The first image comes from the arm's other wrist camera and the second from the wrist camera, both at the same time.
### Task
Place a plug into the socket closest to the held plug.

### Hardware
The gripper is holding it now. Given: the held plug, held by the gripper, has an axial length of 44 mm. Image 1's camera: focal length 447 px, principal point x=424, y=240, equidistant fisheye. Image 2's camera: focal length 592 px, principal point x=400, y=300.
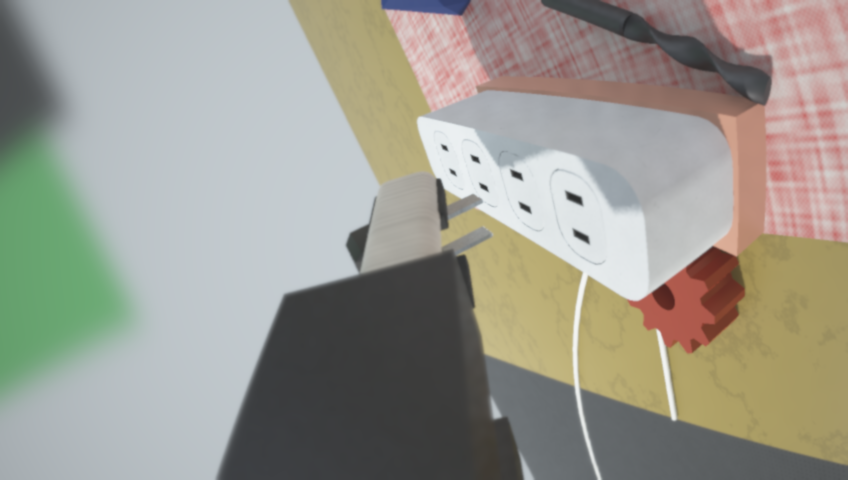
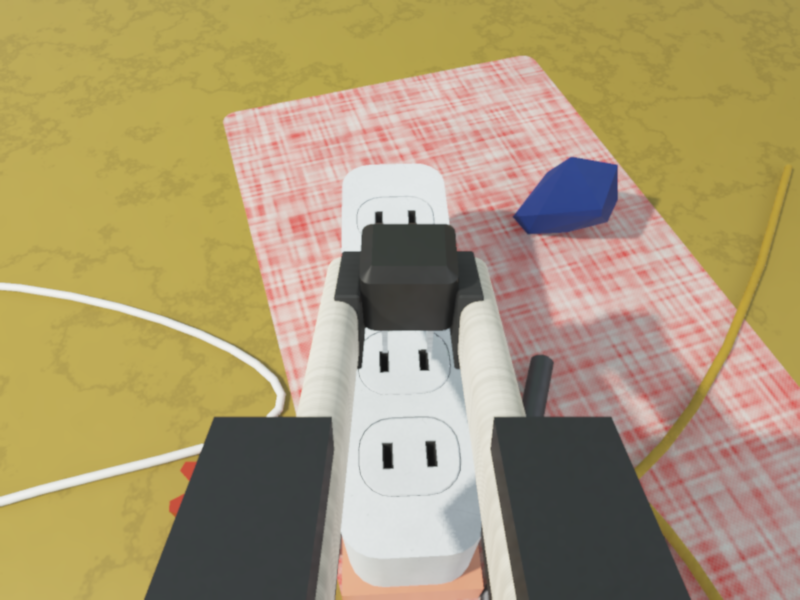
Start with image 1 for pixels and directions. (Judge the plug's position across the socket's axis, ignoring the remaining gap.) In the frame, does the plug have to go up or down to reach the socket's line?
It has to go up in the frame.
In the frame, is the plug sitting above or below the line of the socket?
Below
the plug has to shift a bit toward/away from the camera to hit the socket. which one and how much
away, 4.1 mm
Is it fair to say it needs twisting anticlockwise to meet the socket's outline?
Yes
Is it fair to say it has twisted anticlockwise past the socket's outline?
No
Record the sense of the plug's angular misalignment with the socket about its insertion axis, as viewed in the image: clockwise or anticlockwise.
clockwise
